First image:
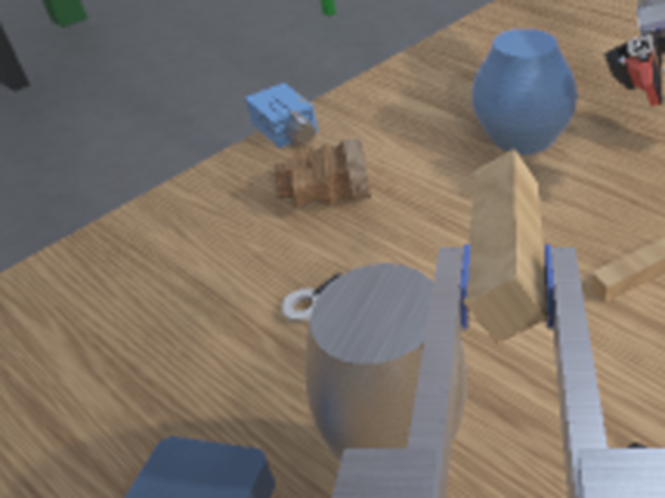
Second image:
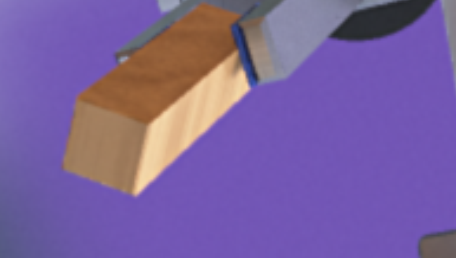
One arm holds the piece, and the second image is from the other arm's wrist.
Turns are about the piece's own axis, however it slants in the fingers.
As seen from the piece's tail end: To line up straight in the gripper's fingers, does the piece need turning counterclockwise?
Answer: No

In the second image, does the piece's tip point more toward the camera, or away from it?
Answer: Toward
